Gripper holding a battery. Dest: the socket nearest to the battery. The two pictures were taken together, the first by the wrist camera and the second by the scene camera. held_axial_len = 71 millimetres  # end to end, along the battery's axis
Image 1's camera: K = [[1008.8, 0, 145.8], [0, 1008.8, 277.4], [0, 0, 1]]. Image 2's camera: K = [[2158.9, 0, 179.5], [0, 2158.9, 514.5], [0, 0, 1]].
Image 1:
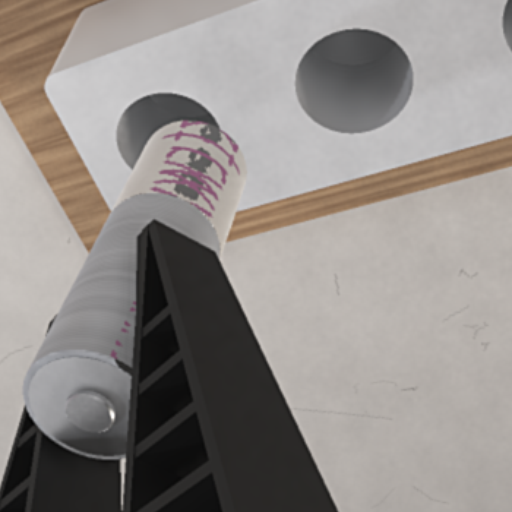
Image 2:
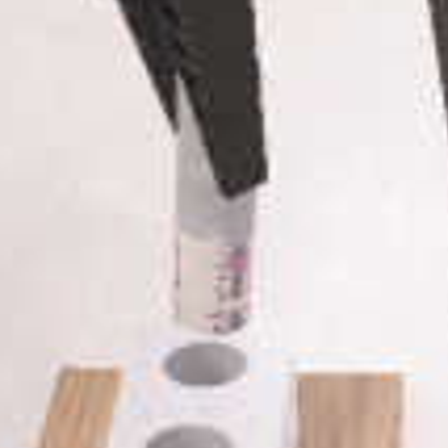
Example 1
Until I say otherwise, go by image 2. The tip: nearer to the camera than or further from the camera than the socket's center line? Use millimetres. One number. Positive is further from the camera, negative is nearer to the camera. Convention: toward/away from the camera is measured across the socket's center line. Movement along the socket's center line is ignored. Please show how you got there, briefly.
Image 2: tip at (210, 317), socket at (205, 364)
Image 1: tip at (194, 167), socket at (169, 141)
Let g be the gap along the axis, d the offset away from image 2's camera, and s the offset to the right in image 2
s ≈ 2.1 mm
In image 2 it looks 12.4 mm out along the axis: 0.85 g + 0.53 d = 12.4
In image 1 it looks 6.2 mm across the axis (right is positive): -0.7 d - 0.71 s = 6.2
Solving: g = 21.4 mm, d = -11.0 mm
Answer: -11.0

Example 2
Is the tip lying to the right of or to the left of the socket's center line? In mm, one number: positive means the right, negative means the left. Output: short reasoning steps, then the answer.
Tip at (210, 317), socket at (205, 364)
Gap along the axis ≈ 21.6 mm
Pushed straight in, it lands at (214, 385)
Its miss has a component of 7.6 px to the right
Scale that way ≈ 3.65 px/mm
Offset = 7.6 / 3.65 = 2.1 mm
Answer: 2.1

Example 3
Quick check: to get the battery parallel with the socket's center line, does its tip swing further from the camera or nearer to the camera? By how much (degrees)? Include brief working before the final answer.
If it were straight, the battery would be seen about 59° from end-on
It's seen about 62° from end-on
Its tail end leans 62 - 59 = 3° further from the camera, so its tip points nearer to the camera
Answer: Further, 3°

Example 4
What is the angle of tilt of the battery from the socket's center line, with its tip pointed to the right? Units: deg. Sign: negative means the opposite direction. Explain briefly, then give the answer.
Tip at (210, 317)
30 mm back along its center line: (215, 214)
If it were straight, that would be at (205, 217)
The difference has a component of 9.5 px to the right
At about 3.88 px/mm, that's 9.5 / 3.88 = 2.4 mm
Its tail end leans asin(2.4 / 30) = 5° that way, so its tip points to the left
Answer: -5
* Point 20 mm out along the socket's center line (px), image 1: (154, 191)
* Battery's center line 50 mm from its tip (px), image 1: (128, 322)
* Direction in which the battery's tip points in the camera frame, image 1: [0.25, -0.58, 0.78]
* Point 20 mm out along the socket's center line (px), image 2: (202, 301)
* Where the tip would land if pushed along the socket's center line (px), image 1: (207, 113)

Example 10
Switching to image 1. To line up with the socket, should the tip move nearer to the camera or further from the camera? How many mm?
Further, 9.1 mm

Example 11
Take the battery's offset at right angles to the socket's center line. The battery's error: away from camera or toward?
Toward the camera.
